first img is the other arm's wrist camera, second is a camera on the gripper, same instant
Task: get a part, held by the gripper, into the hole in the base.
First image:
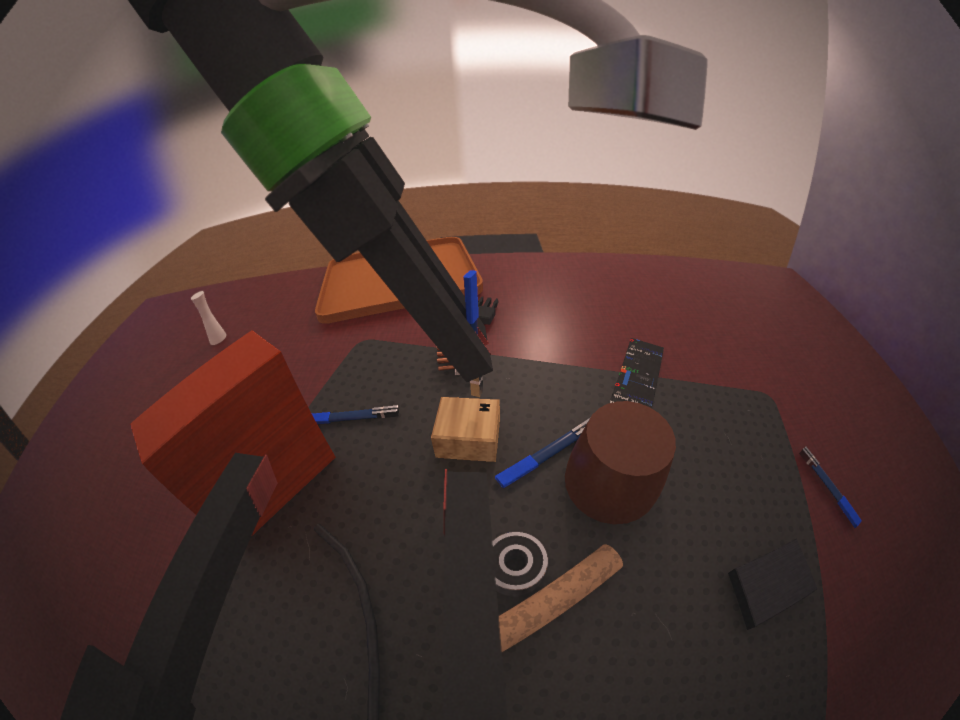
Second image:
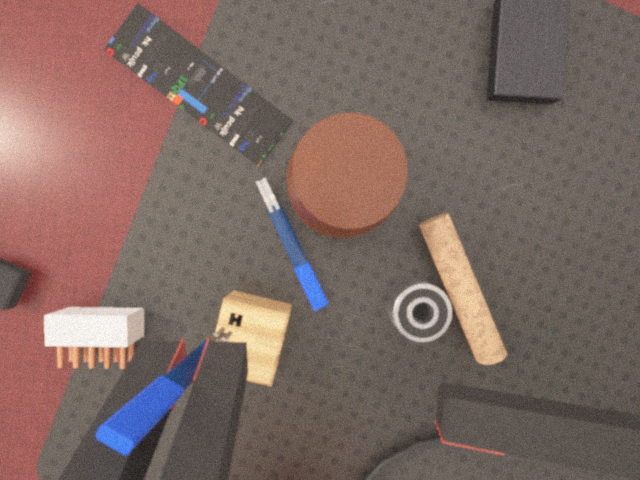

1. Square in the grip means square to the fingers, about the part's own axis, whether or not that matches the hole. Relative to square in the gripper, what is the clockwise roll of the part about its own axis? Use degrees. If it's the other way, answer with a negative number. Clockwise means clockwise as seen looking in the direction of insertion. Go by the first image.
27
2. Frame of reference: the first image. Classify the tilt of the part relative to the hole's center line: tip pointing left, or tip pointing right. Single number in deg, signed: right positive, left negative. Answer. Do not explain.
-1
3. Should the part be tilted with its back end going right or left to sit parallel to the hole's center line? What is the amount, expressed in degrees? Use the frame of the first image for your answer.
1° left
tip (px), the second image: (225, 334)
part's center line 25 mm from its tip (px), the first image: (475, 360)
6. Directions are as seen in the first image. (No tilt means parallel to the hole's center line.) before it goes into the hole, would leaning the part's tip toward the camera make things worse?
yes
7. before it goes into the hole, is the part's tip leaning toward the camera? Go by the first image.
yes
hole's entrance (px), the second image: (235, 319)
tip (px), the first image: (477, 393)
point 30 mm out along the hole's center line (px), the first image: (482, 371)
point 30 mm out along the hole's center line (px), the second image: (217, 340)
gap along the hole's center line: 11 mm
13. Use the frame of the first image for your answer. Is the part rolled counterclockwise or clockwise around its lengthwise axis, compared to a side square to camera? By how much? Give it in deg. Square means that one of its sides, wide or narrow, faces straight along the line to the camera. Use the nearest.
Hard to tell from this view: probably between 35° clockwise and 1° counterclockwise. I'd look again from closer, or from another side.
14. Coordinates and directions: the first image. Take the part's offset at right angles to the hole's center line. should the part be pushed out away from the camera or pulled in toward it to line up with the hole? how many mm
pulled in toward the camera, 2 mm
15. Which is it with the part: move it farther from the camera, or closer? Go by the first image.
Move it closer to the camera, 2 mm.
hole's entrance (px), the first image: (484, 407)
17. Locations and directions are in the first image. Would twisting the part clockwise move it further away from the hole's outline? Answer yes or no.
Yes
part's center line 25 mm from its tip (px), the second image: (203, 354)
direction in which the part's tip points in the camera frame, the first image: [0.04, 0.80, 0.60]
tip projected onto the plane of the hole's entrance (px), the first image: (478, 405)
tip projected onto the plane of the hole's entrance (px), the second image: (230, 327)
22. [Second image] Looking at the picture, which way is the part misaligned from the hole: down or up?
Down
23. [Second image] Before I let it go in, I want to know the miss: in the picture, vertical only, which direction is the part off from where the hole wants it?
Down
